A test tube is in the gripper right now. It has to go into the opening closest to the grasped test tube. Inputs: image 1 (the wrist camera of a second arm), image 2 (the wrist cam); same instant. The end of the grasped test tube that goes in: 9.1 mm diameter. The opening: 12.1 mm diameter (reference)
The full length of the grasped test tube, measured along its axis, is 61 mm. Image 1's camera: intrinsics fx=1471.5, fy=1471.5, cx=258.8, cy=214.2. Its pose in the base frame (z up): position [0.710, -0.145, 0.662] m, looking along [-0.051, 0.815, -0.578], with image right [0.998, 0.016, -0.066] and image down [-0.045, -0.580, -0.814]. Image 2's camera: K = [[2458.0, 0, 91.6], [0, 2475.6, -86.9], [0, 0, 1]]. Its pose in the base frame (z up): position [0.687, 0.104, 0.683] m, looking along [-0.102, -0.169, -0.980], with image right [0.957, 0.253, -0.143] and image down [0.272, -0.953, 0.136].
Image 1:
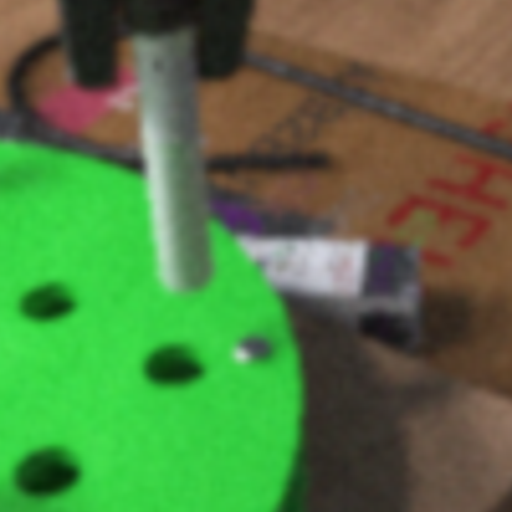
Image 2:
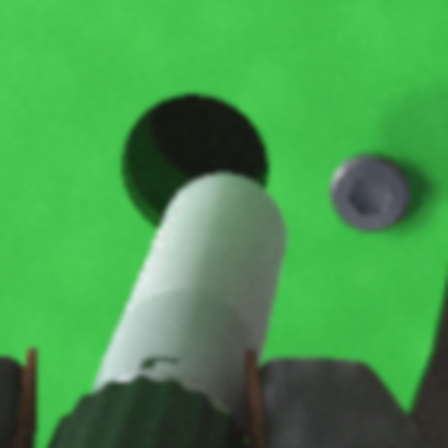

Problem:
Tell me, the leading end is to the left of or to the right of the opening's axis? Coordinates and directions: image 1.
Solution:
right

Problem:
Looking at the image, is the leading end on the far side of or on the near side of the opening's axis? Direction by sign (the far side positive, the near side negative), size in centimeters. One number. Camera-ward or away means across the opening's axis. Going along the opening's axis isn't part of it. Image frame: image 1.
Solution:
0.03
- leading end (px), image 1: x=189, y=278
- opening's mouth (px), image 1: x=175, y=364
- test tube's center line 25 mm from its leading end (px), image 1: x=175, y=156
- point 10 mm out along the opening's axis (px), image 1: x=169, y=321
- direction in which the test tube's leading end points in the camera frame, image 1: [0.06, 0.81, 0.58]
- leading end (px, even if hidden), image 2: x=226, y=232
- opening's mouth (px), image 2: x=194, y=167
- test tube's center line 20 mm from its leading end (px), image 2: x=200, y=313
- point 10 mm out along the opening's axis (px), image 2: x=181, y=198
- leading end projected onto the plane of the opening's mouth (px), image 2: x=246, y=171
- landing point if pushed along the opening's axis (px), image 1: x=198, y=360
